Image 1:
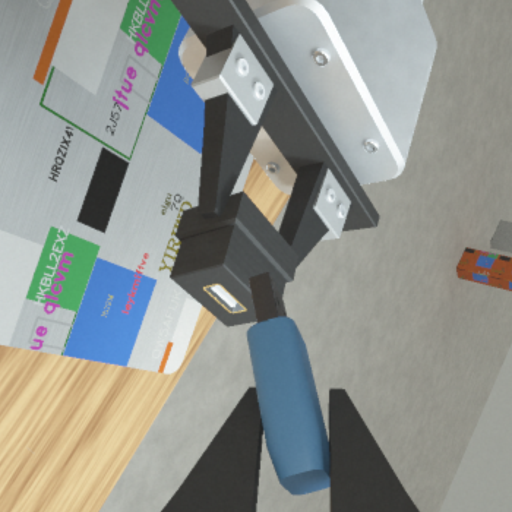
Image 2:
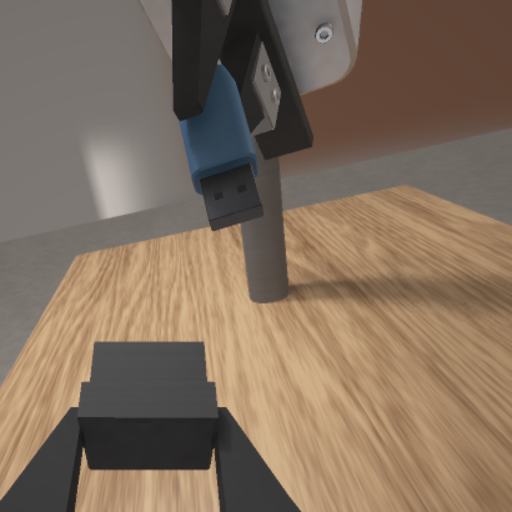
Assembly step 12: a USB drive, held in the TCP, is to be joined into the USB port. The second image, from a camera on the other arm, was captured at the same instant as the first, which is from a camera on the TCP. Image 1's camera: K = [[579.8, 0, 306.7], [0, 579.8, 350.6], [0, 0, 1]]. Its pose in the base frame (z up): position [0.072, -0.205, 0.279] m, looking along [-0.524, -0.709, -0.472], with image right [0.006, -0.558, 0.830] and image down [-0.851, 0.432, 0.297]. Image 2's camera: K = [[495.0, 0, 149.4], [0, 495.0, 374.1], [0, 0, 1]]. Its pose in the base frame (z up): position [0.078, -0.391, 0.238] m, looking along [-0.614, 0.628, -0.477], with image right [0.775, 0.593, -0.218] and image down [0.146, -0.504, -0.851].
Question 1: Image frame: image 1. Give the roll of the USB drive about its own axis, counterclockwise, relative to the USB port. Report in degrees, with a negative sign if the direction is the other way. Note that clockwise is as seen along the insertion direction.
-17.1
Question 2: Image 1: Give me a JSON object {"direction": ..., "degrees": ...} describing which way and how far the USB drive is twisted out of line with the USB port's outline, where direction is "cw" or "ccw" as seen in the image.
{"direction": "cw", "degrees": 17.1}
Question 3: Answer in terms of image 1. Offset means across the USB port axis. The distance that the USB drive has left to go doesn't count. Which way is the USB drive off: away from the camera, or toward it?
toward
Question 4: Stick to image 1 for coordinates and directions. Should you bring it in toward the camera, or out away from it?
Out away from it
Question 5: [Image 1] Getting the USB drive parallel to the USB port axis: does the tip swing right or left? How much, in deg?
19.6 deg right
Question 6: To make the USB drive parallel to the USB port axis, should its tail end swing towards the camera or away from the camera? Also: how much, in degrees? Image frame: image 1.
6.4 deg away
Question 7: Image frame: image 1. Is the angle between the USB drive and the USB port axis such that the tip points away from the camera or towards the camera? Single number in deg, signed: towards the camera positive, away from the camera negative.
-6.4
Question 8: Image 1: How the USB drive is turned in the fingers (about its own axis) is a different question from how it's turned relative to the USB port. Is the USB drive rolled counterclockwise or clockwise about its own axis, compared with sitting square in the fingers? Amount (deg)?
13.3 deg counterclockwise
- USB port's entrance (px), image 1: x=225, y=299
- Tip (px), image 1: x=266, y=290
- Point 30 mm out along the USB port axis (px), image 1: x=198, y=398
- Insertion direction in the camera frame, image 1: [0.15, -0.87, 0.47]
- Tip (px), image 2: x=236, y=218
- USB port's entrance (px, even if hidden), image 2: x=149, y=365
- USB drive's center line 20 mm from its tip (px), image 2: x=219, y=150
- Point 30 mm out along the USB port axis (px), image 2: x=150, y=286
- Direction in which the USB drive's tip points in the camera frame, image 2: [0.14, 0.92, -0.35]
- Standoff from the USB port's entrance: 16.9 mm
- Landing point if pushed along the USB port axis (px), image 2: x=244, y=266
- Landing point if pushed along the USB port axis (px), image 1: x=280, y=228
